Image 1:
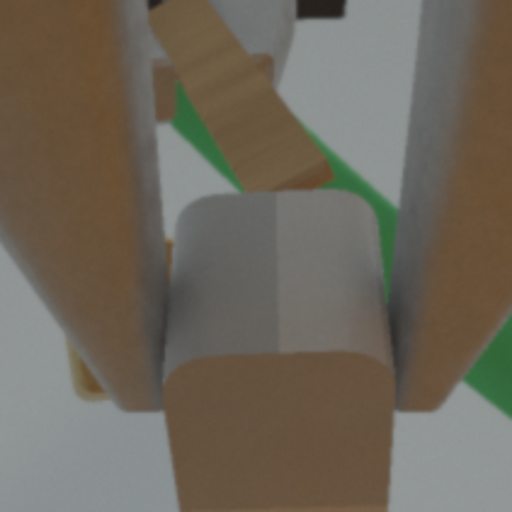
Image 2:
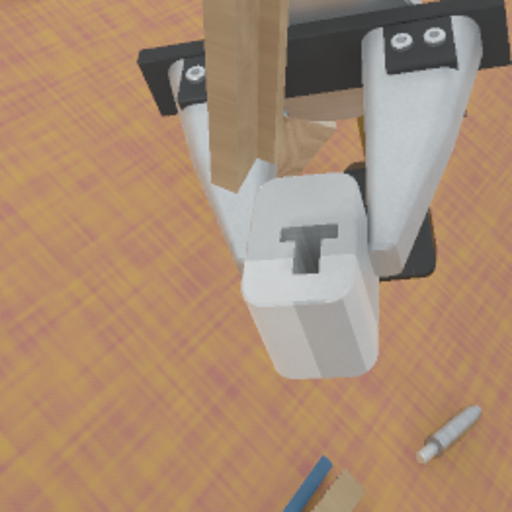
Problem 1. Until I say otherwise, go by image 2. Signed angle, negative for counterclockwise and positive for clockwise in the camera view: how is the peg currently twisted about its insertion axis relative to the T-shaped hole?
19°
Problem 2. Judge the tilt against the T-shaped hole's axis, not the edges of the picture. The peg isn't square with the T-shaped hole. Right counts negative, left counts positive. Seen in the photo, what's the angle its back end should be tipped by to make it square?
12°
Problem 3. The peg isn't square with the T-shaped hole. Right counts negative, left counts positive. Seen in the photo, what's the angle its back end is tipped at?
-12°
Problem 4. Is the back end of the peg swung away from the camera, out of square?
No
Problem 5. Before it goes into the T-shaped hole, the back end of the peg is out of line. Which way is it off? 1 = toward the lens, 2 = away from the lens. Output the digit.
1
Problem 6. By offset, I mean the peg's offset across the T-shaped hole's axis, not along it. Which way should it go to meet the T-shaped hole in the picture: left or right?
Right
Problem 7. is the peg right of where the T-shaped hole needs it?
no
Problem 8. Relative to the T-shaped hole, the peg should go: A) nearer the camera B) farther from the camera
B
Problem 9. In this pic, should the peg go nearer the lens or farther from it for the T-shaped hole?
Farther
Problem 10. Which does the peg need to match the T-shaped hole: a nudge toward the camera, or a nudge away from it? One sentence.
It needs a nudge away from the camera.
